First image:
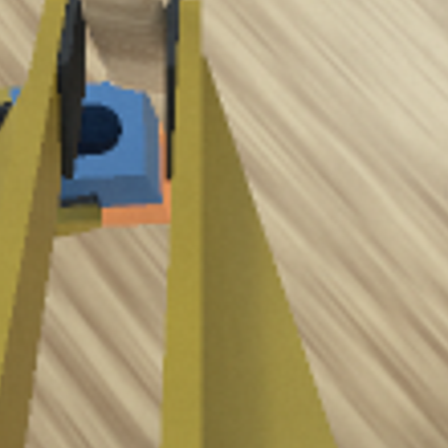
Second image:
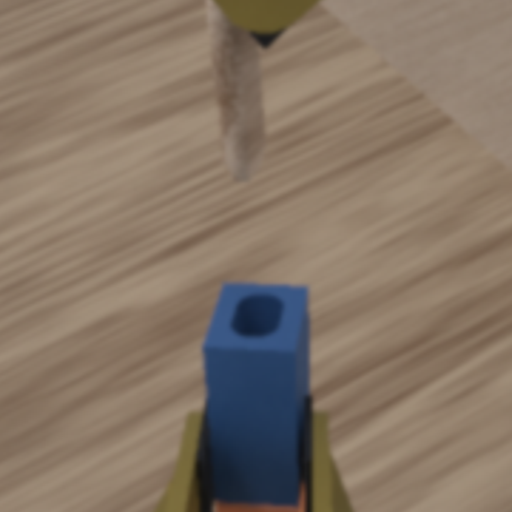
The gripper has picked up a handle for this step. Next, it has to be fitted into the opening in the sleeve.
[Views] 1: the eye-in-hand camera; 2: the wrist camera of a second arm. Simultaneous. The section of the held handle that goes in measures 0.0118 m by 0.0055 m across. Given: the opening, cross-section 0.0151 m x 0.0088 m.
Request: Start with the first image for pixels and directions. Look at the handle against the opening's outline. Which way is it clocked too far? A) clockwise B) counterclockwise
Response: A

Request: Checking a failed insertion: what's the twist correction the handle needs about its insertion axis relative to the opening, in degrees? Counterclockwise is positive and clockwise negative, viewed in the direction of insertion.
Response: 13°

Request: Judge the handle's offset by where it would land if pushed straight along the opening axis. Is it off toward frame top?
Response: Yes

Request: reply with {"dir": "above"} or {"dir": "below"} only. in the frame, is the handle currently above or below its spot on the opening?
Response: {"dir": "above"}

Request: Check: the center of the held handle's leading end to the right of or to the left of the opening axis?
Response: Right

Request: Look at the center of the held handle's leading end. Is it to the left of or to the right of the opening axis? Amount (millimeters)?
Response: 13.5 mm right

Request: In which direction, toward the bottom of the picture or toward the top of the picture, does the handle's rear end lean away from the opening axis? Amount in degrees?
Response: 2 degrees up

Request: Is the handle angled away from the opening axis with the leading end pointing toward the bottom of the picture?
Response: Yes

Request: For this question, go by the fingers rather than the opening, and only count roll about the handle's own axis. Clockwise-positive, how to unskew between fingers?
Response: -9°

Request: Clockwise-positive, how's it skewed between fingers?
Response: +9°
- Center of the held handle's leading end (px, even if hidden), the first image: [145, 81]
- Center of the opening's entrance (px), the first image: [77, 130]
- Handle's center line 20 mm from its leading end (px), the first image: [134, 46]
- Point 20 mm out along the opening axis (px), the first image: [60, 107]
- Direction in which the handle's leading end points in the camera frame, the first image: [0.04, 0.31, 0.95]
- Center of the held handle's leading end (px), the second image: [246, 174]
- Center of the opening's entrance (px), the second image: [257, 315]
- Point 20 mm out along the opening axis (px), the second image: [253, 214]
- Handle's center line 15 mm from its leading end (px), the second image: [239, 91]
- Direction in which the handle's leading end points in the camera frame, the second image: [0.04, 0.80, 0.59]
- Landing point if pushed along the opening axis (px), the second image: [251, 277]
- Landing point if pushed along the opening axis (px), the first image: [156, 107]
